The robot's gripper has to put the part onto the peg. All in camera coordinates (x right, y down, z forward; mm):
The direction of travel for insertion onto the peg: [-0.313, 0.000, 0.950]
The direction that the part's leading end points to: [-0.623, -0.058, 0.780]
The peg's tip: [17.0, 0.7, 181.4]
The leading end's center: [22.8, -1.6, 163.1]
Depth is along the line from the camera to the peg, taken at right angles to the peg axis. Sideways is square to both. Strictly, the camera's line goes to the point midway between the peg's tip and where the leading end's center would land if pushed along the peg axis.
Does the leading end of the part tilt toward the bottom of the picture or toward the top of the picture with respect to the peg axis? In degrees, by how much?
up, 3.5°
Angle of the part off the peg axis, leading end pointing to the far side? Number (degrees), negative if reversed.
-20.4
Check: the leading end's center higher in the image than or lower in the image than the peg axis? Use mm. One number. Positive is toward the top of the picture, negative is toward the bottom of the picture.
2
